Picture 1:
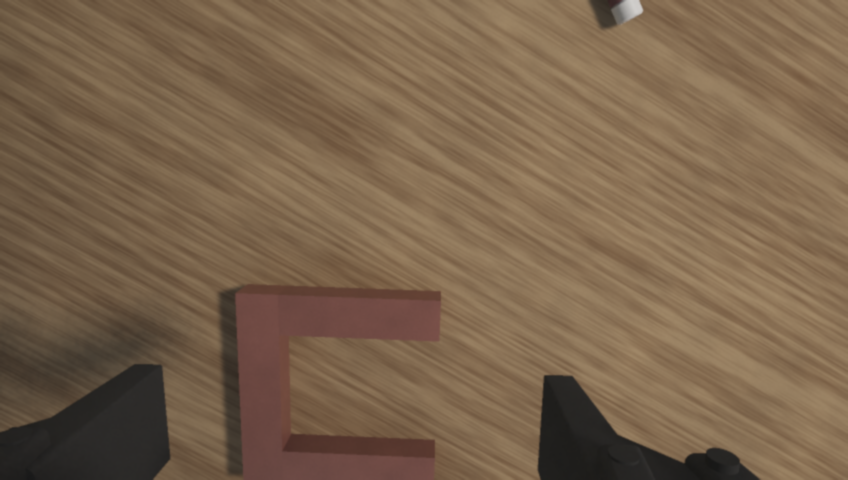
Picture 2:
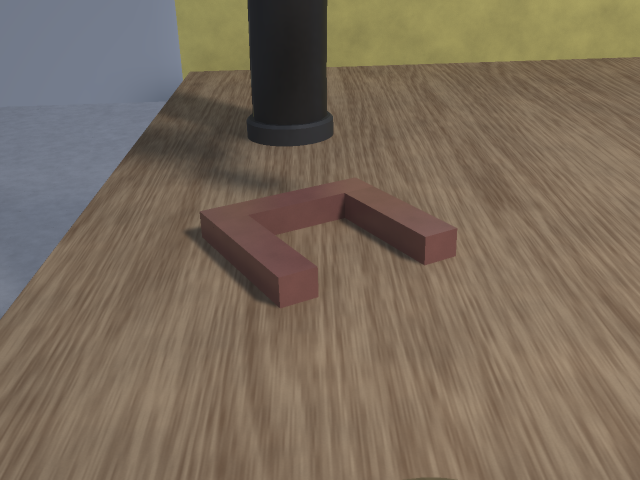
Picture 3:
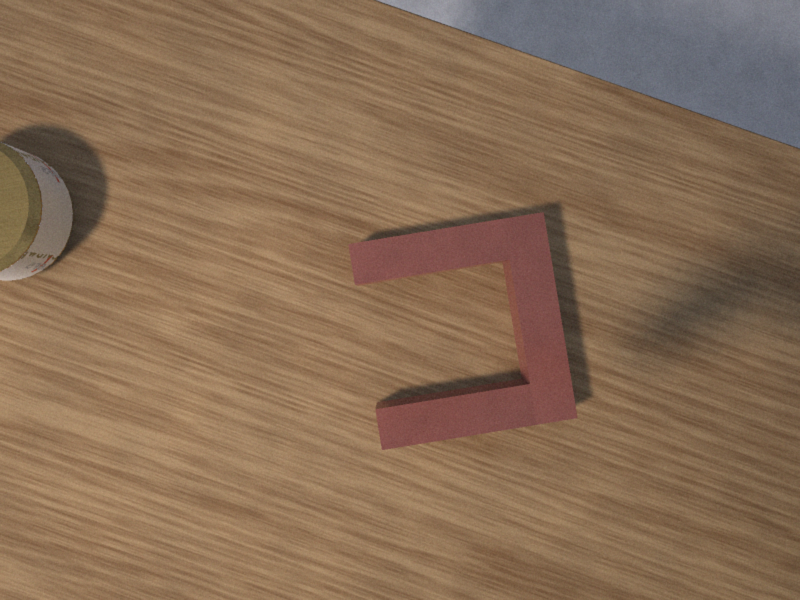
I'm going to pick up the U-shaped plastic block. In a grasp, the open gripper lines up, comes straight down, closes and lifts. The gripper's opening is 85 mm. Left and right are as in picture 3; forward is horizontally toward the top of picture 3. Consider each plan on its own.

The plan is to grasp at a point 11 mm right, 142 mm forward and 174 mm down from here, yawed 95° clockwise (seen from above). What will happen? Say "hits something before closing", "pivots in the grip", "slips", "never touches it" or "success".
never touches it

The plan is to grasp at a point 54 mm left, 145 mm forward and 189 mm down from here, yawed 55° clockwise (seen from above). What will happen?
A finger catches its edge, and pushes it aside.

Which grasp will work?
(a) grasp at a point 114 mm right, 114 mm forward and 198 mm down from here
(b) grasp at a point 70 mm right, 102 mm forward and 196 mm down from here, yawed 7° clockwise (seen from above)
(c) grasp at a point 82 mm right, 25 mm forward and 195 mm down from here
(b)

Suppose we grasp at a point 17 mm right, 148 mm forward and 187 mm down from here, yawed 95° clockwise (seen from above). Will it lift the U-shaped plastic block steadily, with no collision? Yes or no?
Yes

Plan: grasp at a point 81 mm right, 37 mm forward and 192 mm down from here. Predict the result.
A finger hits the U-shaped plastic block on the way in.
